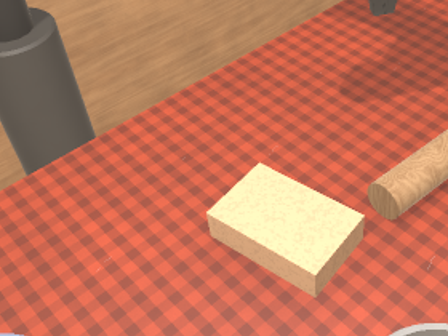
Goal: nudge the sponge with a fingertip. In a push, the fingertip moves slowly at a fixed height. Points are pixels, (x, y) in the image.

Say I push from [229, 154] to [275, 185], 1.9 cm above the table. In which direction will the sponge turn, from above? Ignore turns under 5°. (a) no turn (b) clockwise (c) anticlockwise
b
